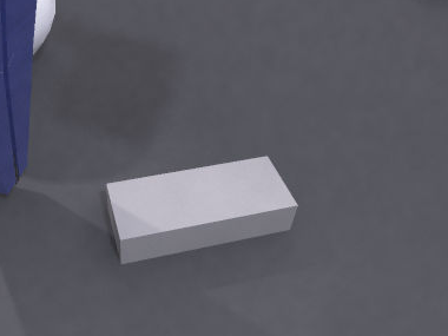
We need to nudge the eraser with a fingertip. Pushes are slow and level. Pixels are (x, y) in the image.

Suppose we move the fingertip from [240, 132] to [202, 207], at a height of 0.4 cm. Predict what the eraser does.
It slides, and turns clockwise by about 30° (seen from above).
